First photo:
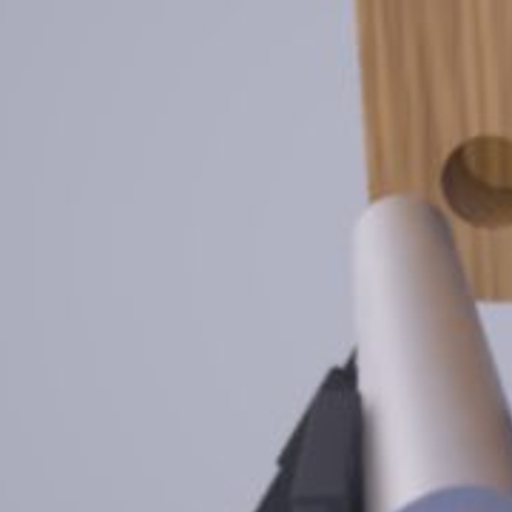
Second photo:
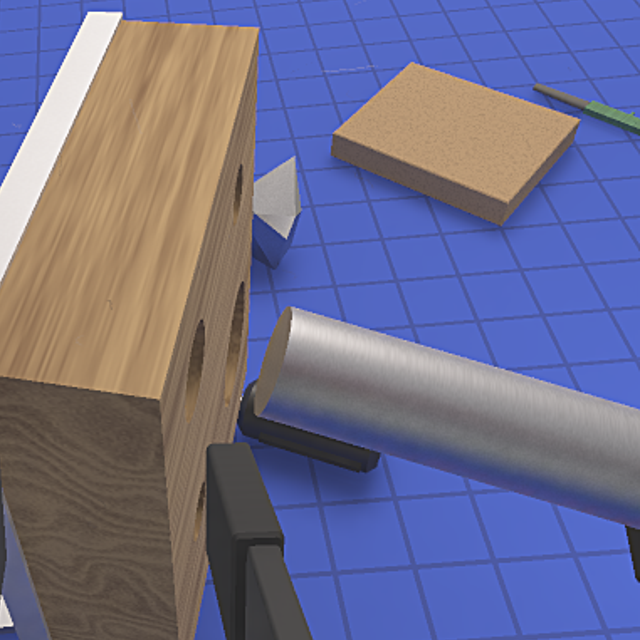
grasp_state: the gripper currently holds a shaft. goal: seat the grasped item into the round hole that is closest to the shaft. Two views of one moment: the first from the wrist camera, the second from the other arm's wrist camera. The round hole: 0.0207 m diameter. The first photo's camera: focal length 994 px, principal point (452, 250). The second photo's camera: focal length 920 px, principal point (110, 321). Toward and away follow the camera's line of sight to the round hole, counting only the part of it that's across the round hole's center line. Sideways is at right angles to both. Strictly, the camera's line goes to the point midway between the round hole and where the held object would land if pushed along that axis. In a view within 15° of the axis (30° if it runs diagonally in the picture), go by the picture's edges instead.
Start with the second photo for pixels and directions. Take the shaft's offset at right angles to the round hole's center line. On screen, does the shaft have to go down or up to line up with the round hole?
Down

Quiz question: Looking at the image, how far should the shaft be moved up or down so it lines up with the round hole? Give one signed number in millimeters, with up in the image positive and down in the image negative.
-3.8 mm

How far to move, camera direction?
17.1 mm away from the camera.

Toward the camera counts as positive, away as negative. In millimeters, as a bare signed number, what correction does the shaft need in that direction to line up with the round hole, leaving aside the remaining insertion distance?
-17.1

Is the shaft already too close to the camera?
Yes

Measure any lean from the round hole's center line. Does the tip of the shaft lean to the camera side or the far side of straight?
It leans to the camera side, by 13°.

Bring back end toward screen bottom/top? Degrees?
Toward screen top, 9°

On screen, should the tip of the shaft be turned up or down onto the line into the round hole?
down

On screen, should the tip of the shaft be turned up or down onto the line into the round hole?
down
